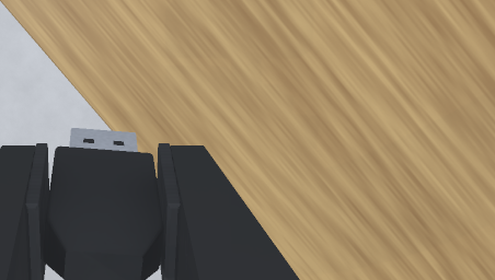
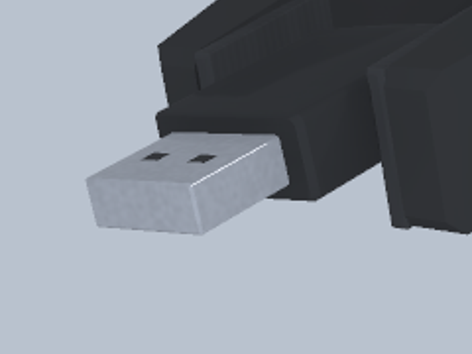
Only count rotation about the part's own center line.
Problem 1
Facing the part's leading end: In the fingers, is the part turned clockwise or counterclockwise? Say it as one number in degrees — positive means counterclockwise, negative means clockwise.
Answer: 5
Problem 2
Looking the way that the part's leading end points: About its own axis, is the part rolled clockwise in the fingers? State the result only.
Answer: yes
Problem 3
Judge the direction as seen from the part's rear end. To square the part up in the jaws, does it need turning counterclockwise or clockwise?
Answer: counterclockwise
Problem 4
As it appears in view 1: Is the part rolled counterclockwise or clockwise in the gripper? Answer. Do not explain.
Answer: clockwise
